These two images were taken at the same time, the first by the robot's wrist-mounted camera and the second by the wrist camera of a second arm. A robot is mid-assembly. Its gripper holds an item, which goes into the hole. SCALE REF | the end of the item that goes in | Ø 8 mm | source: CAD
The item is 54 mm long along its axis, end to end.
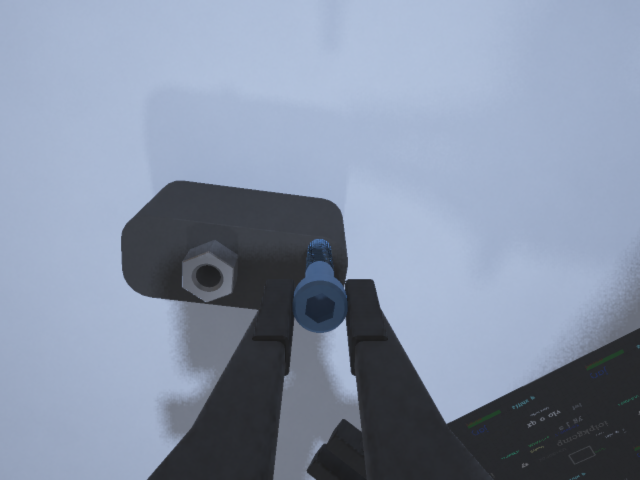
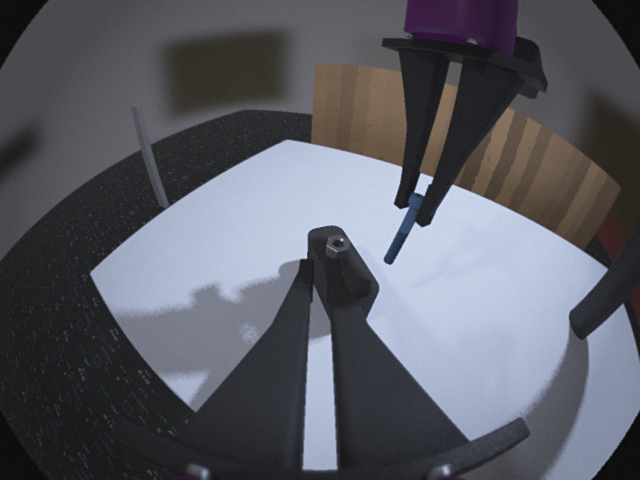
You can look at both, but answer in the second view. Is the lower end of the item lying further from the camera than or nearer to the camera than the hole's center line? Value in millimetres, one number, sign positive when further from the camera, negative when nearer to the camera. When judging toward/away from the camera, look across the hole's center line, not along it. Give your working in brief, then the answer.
The second view: tip at (388, 261), hole at (338, 242)
The first view: tip at (319, 249), hole at (207, 277)
Let g be the gap along the axis, d the offset away from the second view's camera, and s the offset to the right in the second view
s ≈ 40.6 mm
In the second view it looks -8.0 mm out along the axis: 0.73 g + 0.67 d - 0.1 s = -8.0
In the first view it looks 29.3 mm across the axis (right is positive): -0.94 d + 0.33 s = 29.3
Solving: g = 10.1 mm, d = -16.9 mm
=> -16.9
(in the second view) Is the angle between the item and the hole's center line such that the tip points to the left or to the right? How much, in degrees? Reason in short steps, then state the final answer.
Tip at (388, 261)
50 mm back along its center line: (418, 202)
If it were straight, that would be at (408, 203)
The difference has a component of 10.9 px to the right
At about 1.61 px/mm, that's 10.9 / 1.61 = 6.8 mm
Its tail end leans asin(6.8 / 50) = 8° that way, so its tip points to the left
=> left, 8 deg
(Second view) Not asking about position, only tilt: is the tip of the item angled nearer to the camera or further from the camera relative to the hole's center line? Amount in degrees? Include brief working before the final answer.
Tip at (388, 261)
50 mm back along its center line: (418, 202)
If it were straight, that would be at (408, 203)
The difference has a component of 5.5 px further from the camera
At about 0.84 px/mm, that's 5.5 / 0.84 = 6.5 mm
Its tail end leans asin(6.5 / 50) = 7° that way, so its tip points nearer to the camera
=> nearer, 7 deg
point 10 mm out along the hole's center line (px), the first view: (201, 291)
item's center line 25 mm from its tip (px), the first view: (319, 271)
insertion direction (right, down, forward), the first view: [0.00, -0.40, 0.92]
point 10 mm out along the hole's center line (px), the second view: (340, 233)
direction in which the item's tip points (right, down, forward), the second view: [-0.22, 0.77, 0.60]
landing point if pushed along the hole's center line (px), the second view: (384, 270)
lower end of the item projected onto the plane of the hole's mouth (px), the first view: (319, 237)
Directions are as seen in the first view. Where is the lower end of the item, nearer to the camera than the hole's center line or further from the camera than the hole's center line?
nearer
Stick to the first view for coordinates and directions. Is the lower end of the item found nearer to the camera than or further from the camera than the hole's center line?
nearer
